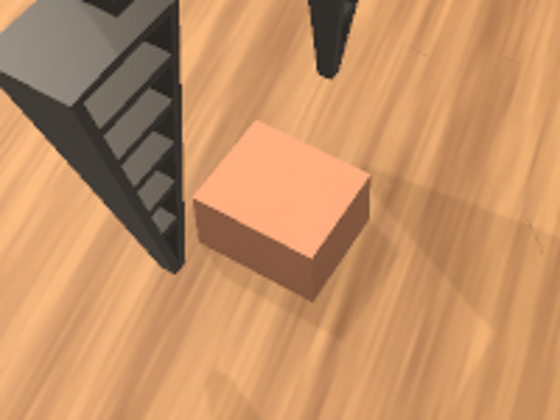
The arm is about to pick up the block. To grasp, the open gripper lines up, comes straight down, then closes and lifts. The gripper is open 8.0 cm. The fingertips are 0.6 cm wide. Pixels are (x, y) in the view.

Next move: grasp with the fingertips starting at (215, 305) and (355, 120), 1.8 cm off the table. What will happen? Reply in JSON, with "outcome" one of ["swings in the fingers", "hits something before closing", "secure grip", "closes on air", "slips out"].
{"outcome": "secure grip"}
